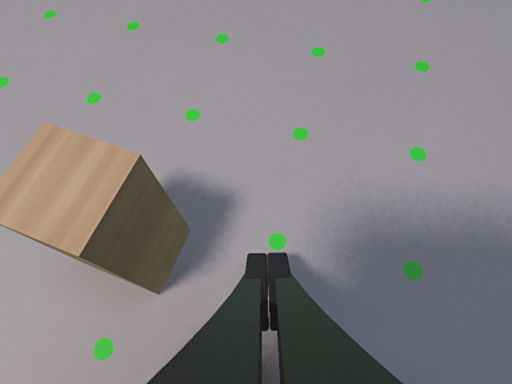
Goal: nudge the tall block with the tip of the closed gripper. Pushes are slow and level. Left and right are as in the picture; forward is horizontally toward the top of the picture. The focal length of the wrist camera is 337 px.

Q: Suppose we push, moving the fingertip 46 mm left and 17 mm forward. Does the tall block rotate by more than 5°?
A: Yes

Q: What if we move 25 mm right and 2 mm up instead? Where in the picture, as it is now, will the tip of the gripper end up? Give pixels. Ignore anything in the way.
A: [334, 263]

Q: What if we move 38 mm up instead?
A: [266, 234]

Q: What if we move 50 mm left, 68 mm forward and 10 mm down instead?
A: [163, 132]

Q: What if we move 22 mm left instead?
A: [210, 265]
